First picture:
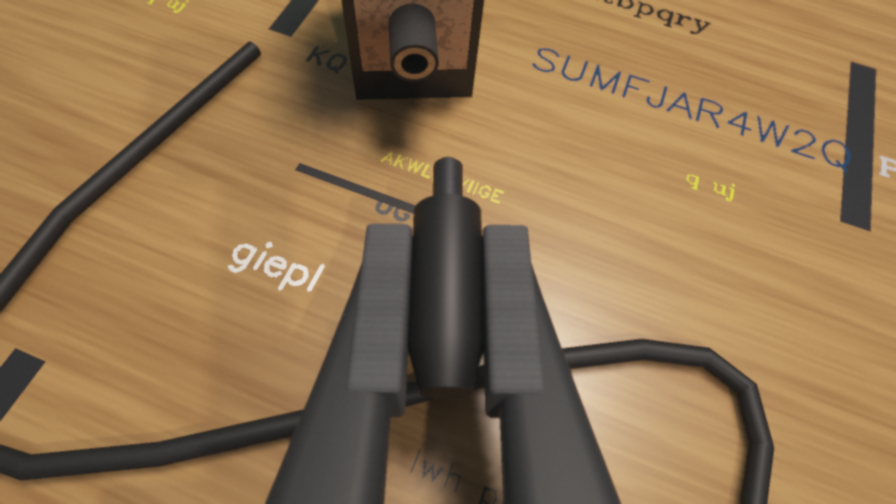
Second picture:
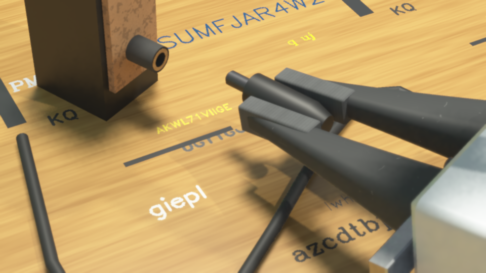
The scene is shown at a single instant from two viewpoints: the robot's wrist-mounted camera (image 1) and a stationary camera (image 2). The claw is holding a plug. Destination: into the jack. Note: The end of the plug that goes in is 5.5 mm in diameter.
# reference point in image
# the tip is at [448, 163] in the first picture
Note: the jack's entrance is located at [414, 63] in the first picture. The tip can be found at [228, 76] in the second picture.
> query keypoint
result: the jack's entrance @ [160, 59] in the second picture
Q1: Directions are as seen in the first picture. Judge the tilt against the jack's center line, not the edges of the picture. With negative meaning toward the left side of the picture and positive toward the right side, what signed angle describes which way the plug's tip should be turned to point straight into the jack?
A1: -5°
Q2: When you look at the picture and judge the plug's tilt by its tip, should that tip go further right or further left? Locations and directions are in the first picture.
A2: The tip should go further left.
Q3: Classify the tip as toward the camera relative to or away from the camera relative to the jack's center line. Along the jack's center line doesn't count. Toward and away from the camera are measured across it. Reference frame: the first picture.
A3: toward
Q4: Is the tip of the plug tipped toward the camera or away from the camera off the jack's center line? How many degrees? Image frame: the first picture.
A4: away, 2°
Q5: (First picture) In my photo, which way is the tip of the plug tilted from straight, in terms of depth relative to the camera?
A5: Away from the camera
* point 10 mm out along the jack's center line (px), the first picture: [416, 100]
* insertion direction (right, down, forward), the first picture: [-0.08, -0.89, 0.44]
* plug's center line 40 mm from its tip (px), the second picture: [320, 123]
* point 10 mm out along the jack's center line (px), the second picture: [182, 69]
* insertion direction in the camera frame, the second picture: [-0.82, -0.40, 0.41]
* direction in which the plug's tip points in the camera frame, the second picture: [-0.77, -0.42, 0.49]
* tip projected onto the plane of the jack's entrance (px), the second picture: [168, 49]
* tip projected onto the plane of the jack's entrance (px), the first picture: [438, 57]
